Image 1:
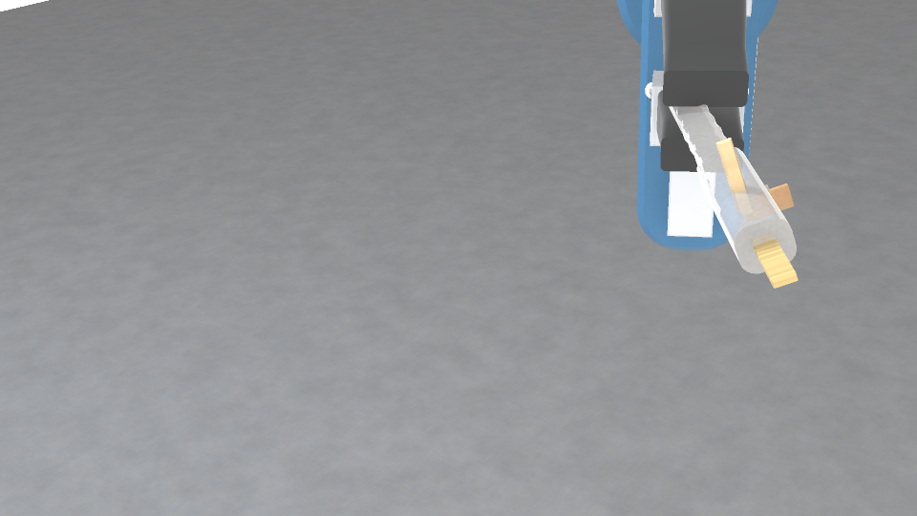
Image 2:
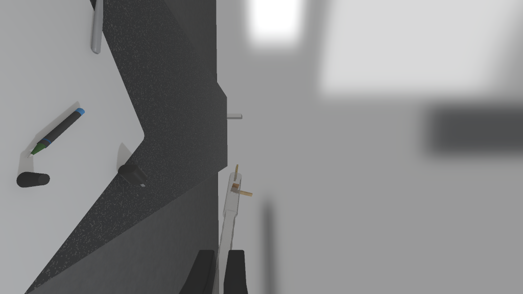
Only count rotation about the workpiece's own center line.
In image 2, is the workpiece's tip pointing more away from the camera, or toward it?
away

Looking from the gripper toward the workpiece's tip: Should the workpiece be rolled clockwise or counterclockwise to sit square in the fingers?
counterclockwise

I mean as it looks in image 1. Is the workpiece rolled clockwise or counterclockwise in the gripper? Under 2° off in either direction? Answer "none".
counterclockwise

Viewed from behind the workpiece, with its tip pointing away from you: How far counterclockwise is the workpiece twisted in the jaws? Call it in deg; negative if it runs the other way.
-19
